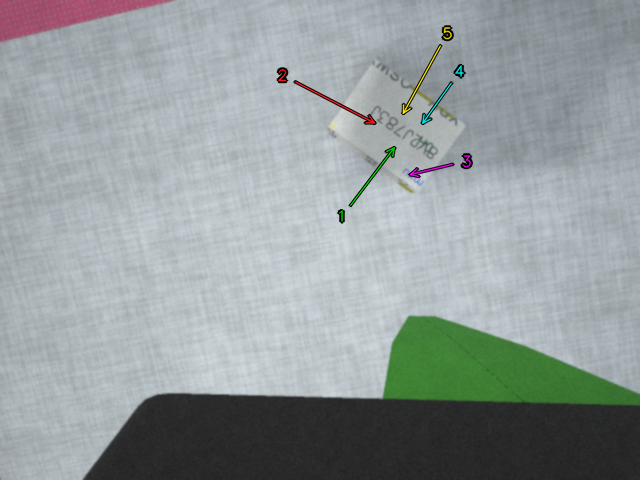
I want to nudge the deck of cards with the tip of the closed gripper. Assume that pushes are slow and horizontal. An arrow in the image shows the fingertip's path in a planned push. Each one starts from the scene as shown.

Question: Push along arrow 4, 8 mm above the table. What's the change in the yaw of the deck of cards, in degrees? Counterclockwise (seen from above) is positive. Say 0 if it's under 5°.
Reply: -17

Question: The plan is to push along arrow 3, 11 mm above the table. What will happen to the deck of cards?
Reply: It slides, and turns clockwise by about 25° (seen from above).
